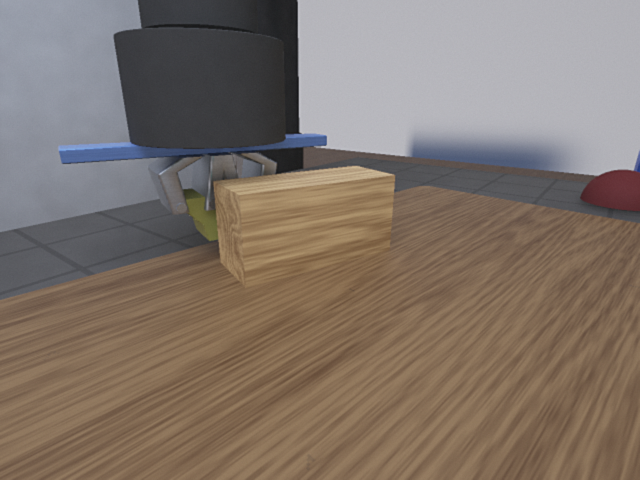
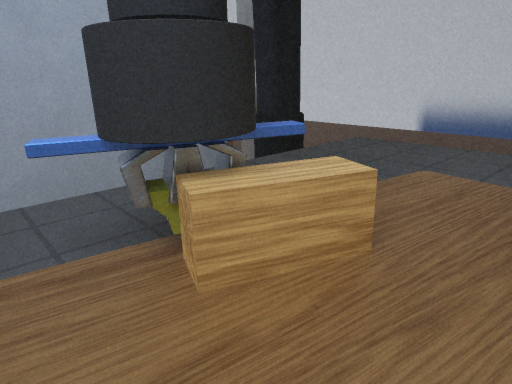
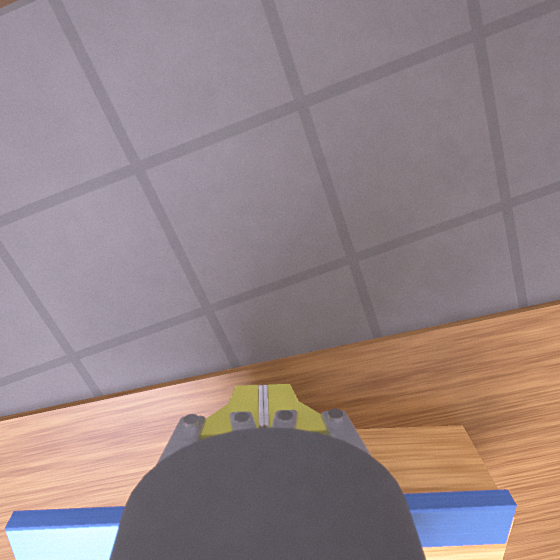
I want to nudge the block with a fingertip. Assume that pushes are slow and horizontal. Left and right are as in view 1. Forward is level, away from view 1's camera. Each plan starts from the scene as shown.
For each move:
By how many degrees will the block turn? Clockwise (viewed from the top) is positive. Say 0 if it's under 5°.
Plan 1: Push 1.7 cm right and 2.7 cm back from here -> -31
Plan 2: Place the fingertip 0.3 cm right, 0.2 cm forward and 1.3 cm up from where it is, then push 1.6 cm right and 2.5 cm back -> -27
